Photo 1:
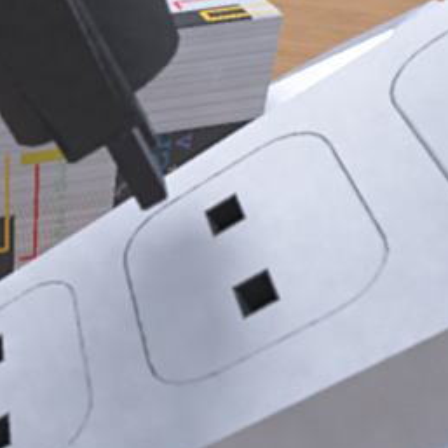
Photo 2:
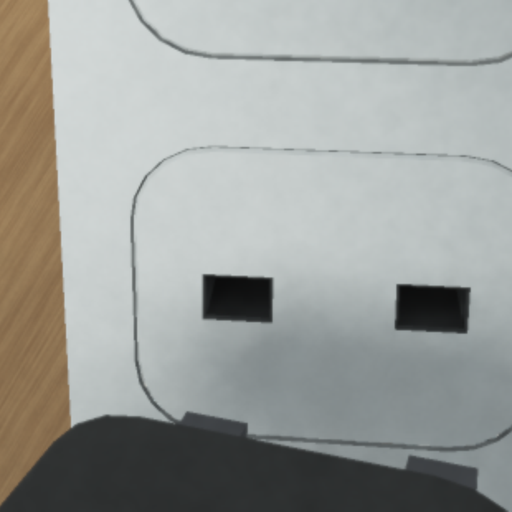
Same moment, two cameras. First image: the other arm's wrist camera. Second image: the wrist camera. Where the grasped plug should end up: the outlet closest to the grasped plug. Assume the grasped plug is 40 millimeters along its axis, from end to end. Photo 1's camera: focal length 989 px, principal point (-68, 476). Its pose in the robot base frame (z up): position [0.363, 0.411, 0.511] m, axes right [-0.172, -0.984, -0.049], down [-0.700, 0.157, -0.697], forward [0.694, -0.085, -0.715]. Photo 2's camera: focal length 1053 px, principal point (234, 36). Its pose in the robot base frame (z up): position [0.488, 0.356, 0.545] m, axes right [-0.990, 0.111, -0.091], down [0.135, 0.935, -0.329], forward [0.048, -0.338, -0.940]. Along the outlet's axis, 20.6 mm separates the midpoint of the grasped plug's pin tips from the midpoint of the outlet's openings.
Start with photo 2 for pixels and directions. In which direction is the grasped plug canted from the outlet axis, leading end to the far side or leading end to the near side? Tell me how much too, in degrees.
Far side, 3.3 degrees
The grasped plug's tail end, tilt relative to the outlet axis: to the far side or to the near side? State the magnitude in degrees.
Near side, 3.3 degrees
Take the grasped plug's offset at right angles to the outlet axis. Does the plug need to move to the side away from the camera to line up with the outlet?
No
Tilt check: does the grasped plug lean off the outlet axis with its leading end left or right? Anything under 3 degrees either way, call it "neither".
Right
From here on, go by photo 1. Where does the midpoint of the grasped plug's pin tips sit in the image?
(150, 171)
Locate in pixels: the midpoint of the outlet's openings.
(239, 252)
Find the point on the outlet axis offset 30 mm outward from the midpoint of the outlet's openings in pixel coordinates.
(144, 106)
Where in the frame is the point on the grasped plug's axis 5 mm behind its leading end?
(134, 142)
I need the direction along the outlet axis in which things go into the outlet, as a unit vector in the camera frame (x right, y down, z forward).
[0.62, 0.55, 0.57]
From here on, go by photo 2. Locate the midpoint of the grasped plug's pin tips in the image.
(326, 454)
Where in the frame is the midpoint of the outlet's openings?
(333, 303)
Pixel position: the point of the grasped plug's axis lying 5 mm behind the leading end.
(314, 485)
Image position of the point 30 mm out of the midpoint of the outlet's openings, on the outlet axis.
(327, 483)
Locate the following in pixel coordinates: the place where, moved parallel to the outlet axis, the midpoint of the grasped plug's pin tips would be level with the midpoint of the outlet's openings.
(331, 336)
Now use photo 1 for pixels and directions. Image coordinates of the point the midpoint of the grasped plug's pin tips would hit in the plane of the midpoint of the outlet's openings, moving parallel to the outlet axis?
(214, 265)
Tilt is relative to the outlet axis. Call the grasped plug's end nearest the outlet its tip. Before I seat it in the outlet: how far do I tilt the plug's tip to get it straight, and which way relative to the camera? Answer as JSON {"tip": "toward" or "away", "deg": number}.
{"tip": "away", "deg": 11.4}
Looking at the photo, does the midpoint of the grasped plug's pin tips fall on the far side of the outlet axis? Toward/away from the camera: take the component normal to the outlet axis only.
Yes
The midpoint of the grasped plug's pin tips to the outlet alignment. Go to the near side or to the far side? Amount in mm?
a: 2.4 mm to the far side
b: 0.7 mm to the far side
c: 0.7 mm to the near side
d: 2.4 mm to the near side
c
